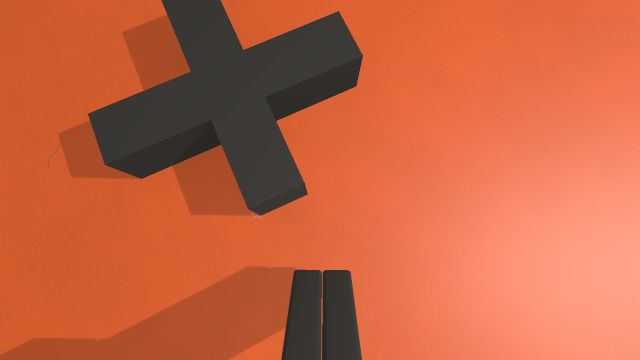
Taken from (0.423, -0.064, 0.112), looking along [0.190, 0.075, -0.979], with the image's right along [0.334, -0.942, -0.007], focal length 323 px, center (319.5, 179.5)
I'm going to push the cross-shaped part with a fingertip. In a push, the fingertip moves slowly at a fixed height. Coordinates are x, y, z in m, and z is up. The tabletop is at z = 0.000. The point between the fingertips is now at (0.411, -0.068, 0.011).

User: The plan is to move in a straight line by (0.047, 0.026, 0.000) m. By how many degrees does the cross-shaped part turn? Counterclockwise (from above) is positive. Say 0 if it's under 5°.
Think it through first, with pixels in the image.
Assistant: The push goes from (322, 291) to (296, 124).
In the image, it goes mostly up.
The center of mass is at (236, 98).
The push's line passes right of the center of mass.
Pushing up, right of the center of mass, turns it counterclockwise.
Answer: 18
